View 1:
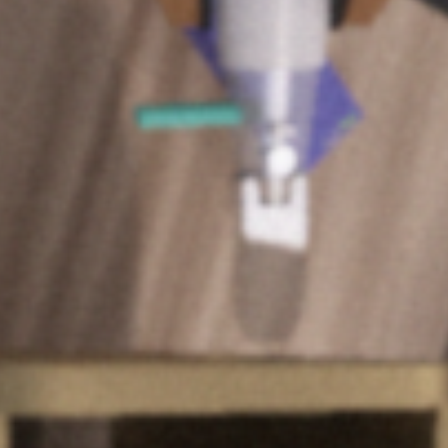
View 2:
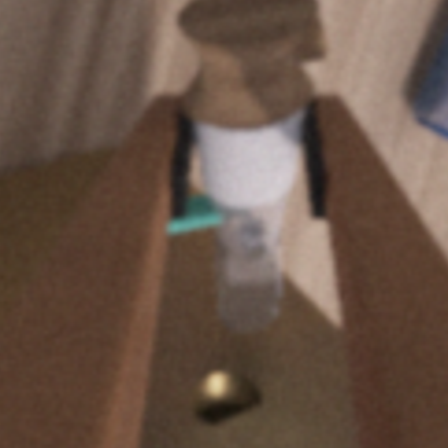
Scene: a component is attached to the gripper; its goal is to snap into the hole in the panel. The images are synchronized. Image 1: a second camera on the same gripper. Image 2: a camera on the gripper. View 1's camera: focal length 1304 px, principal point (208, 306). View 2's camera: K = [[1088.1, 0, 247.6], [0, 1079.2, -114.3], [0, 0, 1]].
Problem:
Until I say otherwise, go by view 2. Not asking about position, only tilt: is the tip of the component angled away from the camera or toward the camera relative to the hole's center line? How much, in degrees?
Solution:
20° away

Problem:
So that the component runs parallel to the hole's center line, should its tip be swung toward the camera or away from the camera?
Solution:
Toward

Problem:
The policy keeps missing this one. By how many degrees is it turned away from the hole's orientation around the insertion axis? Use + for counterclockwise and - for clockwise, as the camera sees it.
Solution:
-17°

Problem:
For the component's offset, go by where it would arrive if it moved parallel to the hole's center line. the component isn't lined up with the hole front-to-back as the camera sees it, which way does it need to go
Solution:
forward, toward the camera

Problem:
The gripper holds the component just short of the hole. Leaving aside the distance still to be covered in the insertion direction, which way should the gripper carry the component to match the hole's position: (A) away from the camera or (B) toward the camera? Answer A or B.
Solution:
B
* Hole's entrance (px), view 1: (246, 358)
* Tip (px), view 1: (267, 338)
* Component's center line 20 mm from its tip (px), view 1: (269, 160)
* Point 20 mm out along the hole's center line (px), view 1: (249, 161)
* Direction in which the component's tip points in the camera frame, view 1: [0.00, 0.95, 0.32]
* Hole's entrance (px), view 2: (226, 400)
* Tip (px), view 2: (248, 320)
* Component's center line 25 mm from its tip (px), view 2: (248, 202)
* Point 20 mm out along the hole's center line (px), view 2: (228, 261)
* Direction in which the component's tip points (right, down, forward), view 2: [0.00, 0.80, 0.60]
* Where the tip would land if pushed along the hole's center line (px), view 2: (248, 333)
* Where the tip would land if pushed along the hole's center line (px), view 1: (267, 357)

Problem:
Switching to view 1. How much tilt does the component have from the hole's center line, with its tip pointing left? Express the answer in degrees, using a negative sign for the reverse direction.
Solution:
0

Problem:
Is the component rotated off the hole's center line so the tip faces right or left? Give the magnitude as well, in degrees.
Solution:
0°

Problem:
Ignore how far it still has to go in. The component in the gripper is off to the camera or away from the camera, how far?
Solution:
Away from the camera, 12 mm.

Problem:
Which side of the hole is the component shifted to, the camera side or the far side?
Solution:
The far side, 12 mm.
